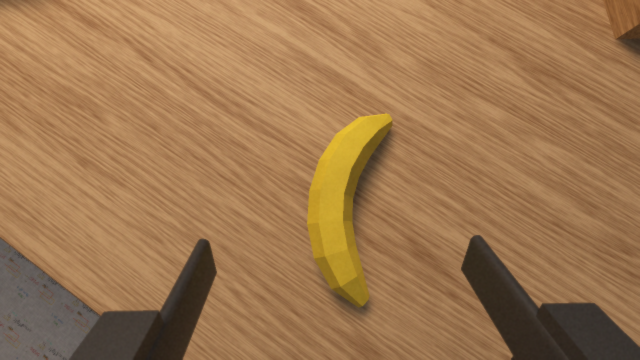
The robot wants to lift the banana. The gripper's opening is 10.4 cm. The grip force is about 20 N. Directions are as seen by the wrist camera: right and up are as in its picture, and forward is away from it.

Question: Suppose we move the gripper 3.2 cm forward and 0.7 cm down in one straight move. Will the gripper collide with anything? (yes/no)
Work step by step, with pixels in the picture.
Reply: Path of the gripper's tip: (340, 255) to (335, 251)
Height above the table: 8.1 cm to 4.8 cm
Nothing is in the way.
Answer: no
